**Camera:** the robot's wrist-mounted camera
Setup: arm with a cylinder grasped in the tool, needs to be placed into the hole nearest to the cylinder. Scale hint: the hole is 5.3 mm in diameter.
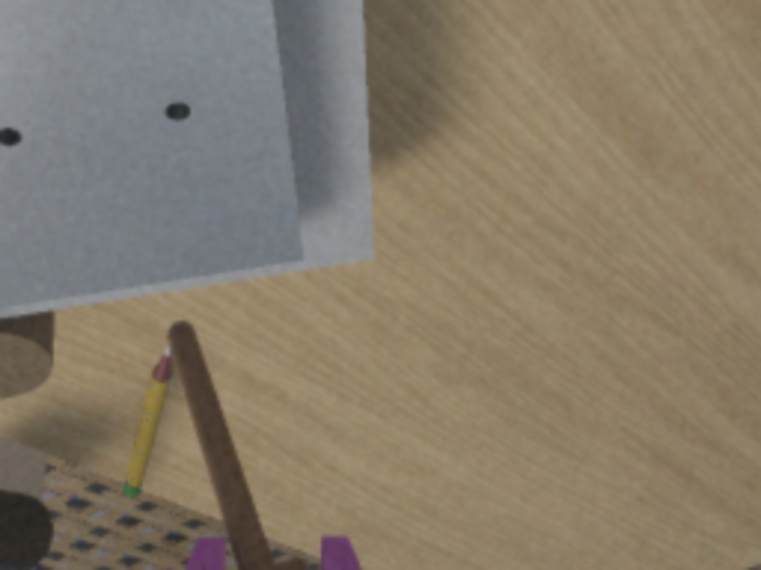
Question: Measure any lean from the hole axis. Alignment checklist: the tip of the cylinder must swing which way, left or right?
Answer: right

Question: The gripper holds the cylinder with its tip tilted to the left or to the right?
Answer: The tip is tilted to the left.
